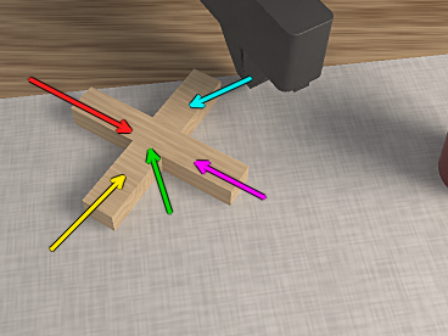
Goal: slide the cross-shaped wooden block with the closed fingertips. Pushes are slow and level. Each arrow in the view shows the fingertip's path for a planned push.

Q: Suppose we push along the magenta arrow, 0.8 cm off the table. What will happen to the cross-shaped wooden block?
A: It slides along with almost no turn.
